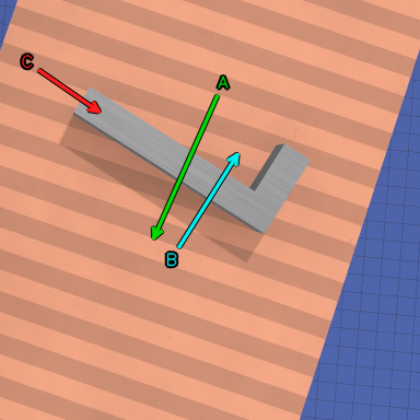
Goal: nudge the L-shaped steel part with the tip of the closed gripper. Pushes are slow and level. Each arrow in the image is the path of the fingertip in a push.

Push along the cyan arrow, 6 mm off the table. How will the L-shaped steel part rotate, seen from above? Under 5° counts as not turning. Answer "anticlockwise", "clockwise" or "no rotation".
anticlockwise

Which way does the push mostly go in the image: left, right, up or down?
up

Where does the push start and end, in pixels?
From (179, 246) to (237, 154)
